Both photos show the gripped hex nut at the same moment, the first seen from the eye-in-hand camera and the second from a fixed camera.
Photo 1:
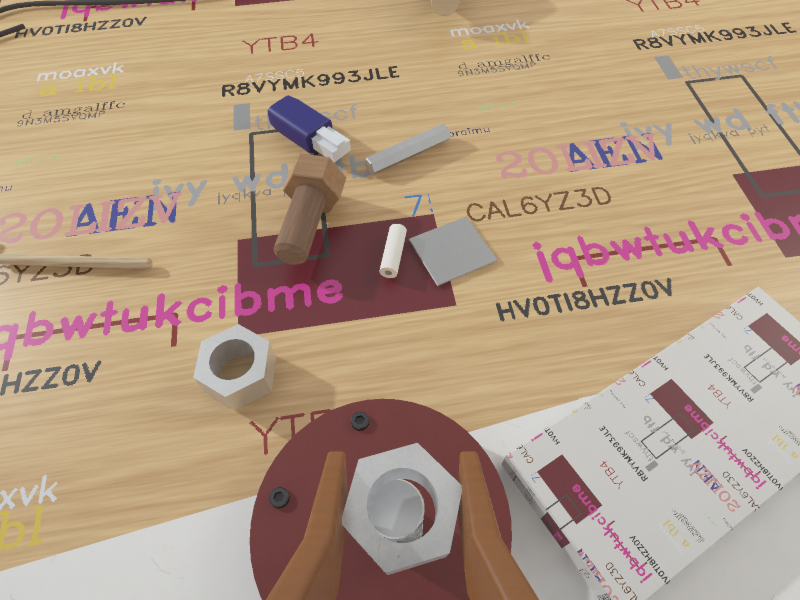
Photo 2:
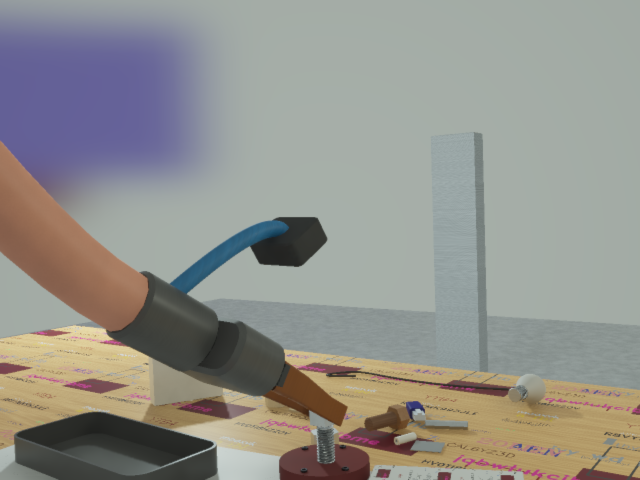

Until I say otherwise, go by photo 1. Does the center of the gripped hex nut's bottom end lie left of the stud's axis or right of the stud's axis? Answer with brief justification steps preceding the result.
Lower end at [402, 512], stud at [394, 507]
Gap along the axis ≈ 5.0 mm
Pushed straight on, it lands at [402, 516]
Its miss has a component of 7.9 px right
Scale that way ≈ 3.81 px/mm
Offset = 7.9 / 3.81 = 2.1 mm
Final answer: Right

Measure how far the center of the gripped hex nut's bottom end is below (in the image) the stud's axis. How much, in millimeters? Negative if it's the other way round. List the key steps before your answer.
Lower end at [402, 512], stud at [394, 507]
Gap along the axis ≈ 5.0 mm
Pushed straight on, it lands at [402, 516]
Its miss has a component of 9.0 px down in the image
Scale that way ≈ 3.99 px/mm
Offset = 9.0 / 3.99 = 2.3 mm
Final answer: 2.3

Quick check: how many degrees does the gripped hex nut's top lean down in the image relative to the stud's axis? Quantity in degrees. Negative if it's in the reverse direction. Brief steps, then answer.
Lower end at [402, 512]
10 mm back along its center line: [402, 506]
If it were straight, that would be at [402, 503]
The difference has a component of 2.8 px down in the image
At about 4.36 px/mm, that's 2.8 / 4.36 = 0.6 mm
Its top leans asin(0.6 / 10) = 3° that way, so its lower end points up in the image
Final answer: 3
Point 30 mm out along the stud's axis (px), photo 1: [391, 477]
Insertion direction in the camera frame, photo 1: [0.01, 0.53, 0.85]
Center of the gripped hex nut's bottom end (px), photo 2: [324, 421]
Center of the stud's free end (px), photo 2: [325, 425]
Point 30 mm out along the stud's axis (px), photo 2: [323, 392]
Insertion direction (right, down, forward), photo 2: [0.03, 1.00, 0.05]
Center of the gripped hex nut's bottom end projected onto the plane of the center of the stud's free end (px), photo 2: [324, 426]

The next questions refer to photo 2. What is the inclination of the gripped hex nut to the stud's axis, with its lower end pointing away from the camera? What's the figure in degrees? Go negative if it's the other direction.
3
